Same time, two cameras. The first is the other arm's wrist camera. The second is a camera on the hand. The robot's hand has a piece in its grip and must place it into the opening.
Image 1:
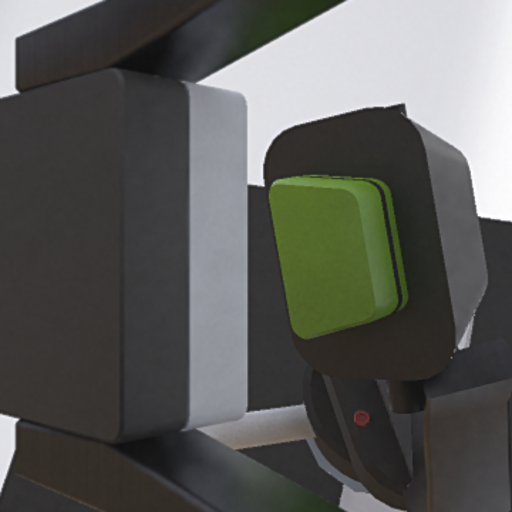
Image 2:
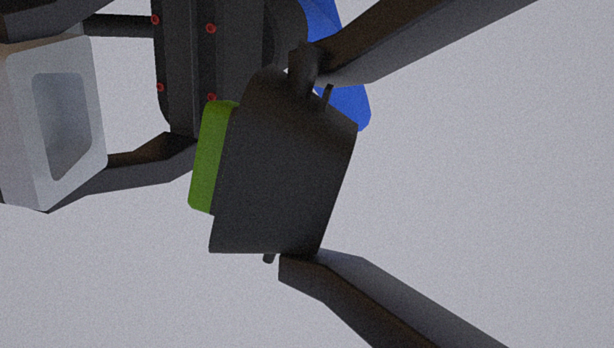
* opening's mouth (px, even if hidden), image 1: (159, 255)
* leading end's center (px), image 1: (321, 257)
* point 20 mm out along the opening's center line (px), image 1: (241, 255)
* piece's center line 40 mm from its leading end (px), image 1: (422, 228)
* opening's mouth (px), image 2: (66, 121)
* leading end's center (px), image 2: (208, 146)
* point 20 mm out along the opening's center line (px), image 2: (126, 130)
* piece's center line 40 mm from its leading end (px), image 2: (337, 188)
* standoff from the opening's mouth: 47.2 mm
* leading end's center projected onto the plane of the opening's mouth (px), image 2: (60, 123)
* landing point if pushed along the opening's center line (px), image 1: (148, 258)

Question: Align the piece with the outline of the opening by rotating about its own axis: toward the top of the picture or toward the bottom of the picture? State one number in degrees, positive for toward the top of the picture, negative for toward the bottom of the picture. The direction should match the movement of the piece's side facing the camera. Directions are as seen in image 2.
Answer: -5

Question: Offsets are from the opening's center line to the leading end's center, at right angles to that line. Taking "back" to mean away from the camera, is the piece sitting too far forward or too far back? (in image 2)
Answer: too far forward

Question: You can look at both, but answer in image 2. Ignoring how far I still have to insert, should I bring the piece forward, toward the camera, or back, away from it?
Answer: I should bring it back.

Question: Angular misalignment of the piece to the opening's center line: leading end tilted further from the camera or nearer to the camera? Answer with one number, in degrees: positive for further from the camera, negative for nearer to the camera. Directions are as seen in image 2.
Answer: -4

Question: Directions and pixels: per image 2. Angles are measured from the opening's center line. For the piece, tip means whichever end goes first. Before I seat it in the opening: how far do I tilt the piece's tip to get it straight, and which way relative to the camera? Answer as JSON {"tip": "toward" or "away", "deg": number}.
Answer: {"tip": "away", "deg": 4}

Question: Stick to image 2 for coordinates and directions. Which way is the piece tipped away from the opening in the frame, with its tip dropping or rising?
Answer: rising

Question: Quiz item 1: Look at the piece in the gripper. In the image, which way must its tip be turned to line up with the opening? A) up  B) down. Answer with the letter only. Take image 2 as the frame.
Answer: B
